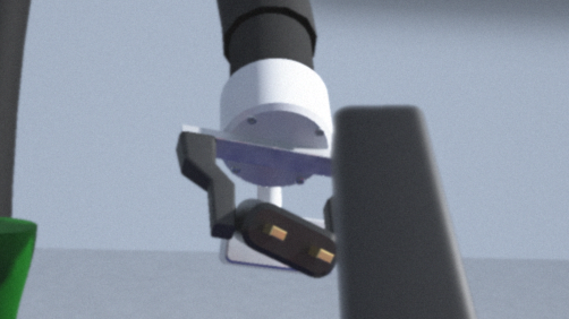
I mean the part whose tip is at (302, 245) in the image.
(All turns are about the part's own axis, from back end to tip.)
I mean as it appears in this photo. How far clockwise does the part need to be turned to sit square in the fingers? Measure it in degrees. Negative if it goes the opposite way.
-17

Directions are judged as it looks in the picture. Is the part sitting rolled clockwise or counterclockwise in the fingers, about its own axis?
clockwise
